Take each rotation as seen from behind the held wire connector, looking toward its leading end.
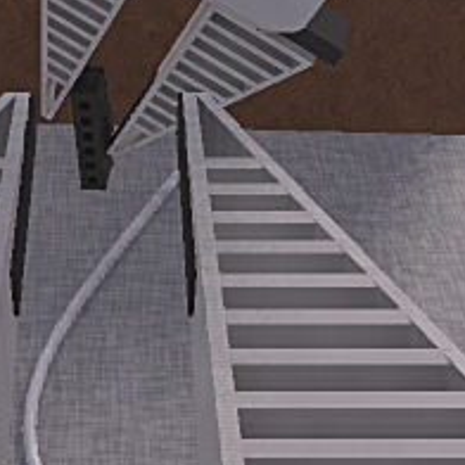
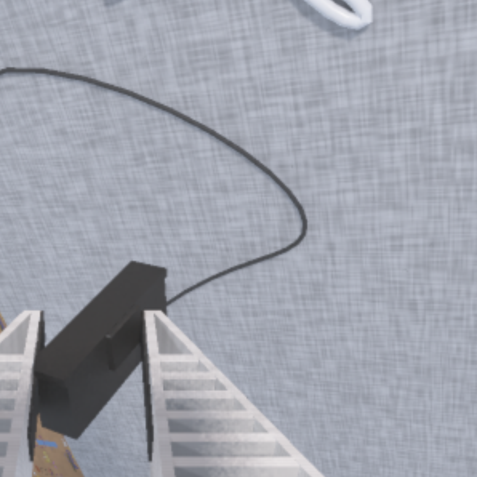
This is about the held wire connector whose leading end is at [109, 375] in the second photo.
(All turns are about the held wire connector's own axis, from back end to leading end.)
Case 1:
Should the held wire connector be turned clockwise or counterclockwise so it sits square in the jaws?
Counterclockwise
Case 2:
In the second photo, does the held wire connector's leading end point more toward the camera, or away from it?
Away
